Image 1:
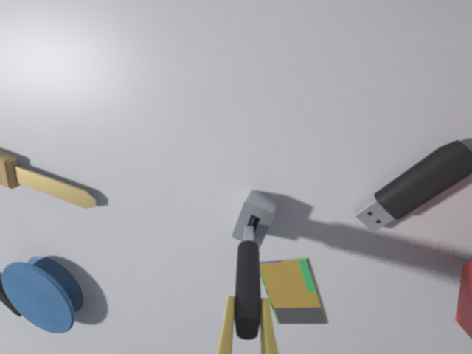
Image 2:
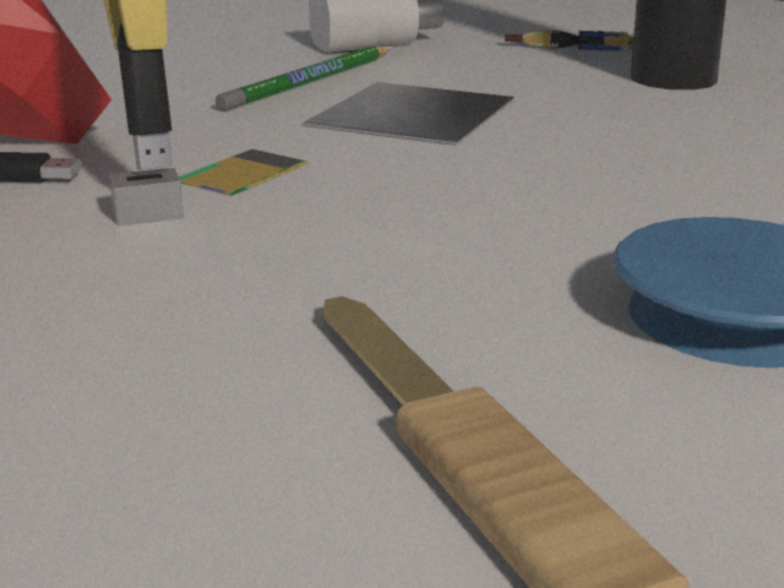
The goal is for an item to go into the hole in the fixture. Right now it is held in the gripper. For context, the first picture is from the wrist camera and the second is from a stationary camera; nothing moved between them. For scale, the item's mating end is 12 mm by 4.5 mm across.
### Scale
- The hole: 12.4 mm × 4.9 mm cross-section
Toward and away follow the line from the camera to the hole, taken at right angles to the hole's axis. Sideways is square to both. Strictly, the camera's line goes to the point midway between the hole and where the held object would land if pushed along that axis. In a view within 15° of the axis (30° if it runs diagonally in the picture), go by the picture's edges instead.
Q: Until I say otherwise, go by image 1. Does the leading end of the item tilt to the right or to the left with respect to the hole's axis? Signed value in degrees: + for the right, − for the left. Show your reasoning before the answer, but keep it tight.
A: Leading end at (248, 235)
30 mm back along its center line: (247, 283)
If it were straight, that would be at (228, 276)
The difference has a component of 20.3 px to the right
At about 2.51 px/mm, that's 20.3 / 2.51 = 8.1 mm
Its rear end leans asin(8.1 / 30) = 16° that way, so its leading end points to the left
Answer: -16

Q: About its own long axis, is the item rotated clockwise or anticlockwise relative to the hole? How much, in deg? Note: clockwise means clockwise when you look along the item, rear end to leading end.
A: anticlockwise, 15 deg

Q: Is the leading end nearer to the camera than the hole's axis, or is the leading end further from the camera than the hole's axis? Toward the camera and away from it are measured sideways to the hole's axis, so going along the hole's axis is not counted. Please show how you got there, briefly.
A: Image 1: leading end at (248, 235), hole at (252, 226)
Image 2: leading end at (154, 167), hole at (144, 177)
Let g be the gap along the axis, d the offset away from image 1's camera, and s the offset to the right in image 1
s ≈ 0.4 mm
In image 1 it looks 5.1 mm out along the axis: 0.57 g + 0.82 d = 5.1
In image 2 it looks 3.1 mm out along the axis: 0.95 g + 0.01 d + 0.32 s = 3.1
Solving: g = 3.1 mm, d = 4.1 mm
Answer: further

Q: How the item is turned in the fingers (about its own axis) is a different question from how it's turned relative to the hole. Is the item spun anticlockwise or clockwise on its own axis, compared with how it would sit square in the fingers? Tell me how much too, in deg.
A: 0 deg

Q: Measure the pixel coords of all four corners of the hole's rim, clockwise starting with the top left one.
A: (251, 214), (260, 218), (252, 237), (243, 233)

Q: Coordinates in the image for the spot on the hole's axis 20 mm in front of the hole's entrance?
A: (240, 249)

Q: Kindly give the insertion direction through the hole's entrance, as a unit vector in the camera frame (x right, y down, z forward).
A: [0.30, -0.37, 0.88]

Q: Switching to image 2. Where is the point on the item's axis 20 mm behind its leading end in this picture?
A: (147, 110)

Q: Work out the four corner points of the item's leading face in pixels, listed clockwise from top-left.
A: (136, 169), (168, 165), (173, 165), (141, 169)

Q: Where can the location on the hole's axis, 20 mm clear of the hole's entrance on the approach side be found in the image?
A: (138, 122)

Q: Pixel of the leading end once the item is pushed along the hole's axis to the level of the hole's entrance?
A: (155, 176)

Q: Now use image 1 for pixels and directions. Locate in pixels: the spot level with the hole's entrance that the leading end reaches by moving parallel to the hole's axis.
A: (249, 232)
